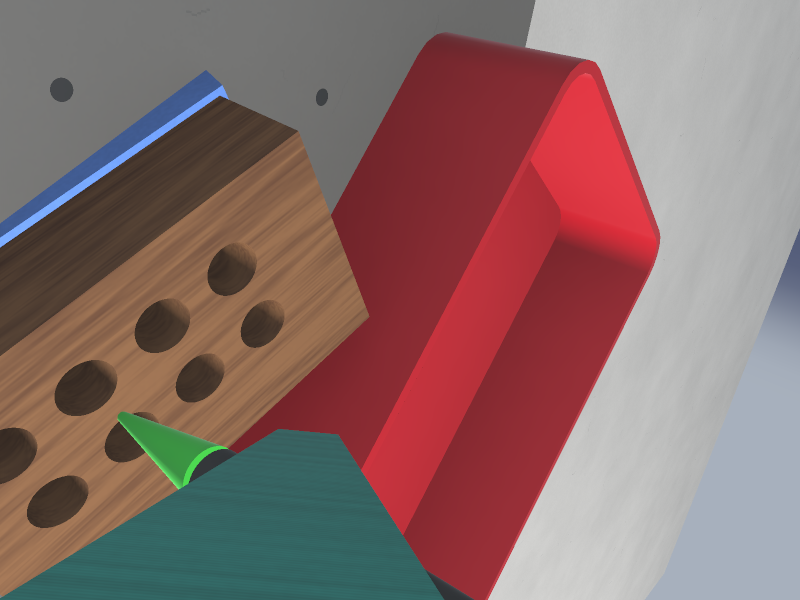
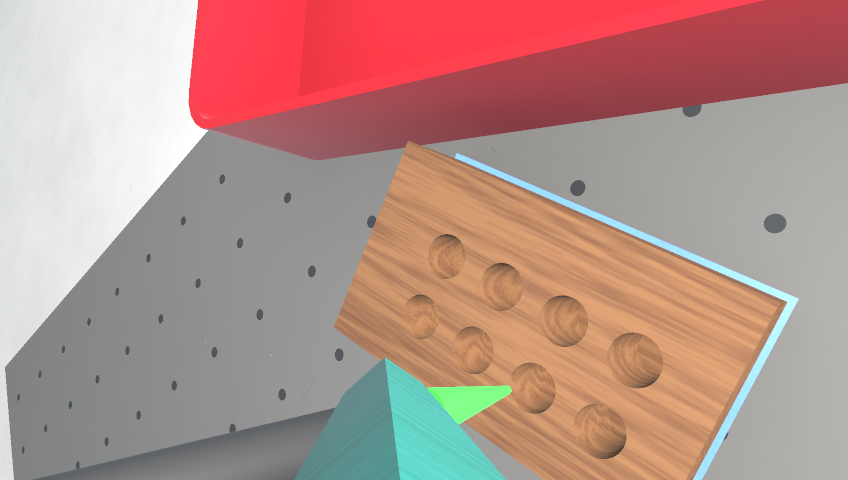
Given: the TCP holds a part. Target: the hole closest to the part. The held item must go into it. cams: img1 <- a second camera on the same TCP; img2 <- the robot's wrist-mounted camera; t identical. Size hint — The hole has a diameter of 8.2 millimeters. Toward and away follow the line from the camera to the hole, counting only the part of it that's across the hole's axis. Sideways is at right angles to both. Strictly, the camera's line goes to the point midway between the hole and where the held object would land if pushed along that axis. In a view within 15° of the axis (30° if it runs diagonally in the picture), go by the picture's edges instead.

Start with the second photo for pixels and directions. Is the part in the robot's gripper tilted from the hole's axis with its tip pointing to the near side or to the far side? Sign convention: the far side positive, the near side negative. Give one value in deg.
-10
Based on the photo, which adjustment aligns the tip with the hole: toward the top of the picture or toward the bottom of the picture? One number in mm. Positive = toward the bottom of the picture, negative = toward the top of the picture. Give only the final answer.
0.8
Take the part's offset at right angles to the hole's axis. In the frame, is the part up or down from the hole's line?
It's up from the line in the frame.
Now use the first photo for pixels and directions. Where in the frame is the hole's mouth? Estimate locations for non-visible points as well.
x=86, y=388
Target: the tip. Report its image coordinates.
x=122, y=416
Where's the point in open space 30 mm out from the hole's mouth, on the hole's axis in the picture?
x=217, y=526
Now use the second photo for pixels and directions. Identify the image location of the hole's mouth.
x=531, y=388
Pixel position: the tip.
x=507, y=389
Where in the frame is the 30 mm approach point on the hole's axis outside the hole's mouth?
x=433, y=417
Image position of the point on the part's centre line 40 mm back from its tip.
x=287, y=452
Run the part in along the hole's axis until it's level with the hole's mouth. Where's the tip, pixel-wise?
x=528, y=383
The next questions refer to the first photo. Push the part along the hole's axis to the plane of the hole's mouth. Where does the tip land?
x=92, y=385
